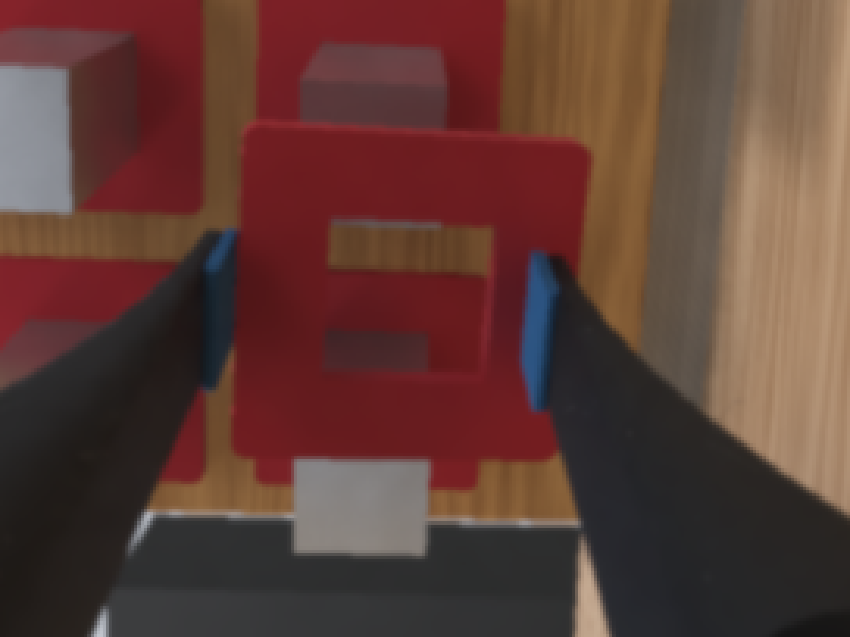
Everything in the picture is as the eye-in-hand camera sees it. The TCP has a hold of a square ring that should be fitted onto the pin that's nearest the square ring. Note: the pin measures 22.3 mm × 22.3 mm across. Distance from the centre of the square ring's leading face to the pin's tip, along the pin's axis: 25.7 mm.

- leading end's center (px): (406, 294)
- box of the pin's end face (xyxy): [297, 79, 447, 228]
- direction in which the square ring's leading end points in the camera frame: [-0.17, -0.30, 0.94]
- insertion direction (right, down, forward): [-0.05, -0.29, 0.96]
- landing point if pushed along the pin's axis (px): (406, 247)
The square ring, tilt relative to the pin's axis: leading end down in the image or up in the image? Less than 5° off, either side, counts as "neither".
neither
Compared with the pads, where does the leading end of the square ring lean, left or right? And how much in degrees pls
left, 7°
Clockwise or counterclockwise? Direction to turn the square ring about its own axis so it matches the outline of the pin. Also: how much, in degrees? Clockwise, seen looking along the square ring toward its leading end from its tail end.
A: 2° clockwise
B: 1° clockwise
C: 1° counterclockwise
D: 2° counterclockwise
D
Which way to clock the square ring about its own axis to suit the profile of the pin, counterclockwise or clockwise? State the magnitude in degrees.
counterclockwise, 2°
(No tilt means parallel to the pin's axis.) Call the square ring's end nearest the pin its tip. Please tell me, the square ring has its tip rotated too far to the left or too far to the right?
Too far to the left.
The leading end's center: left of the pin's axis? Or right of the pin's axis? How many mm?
right, 5.2 mm
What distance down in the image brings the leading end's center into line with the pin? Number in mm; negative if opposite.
-14.8
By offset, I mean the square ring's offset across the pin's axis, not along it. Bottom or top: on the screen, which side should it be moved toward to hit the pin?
top
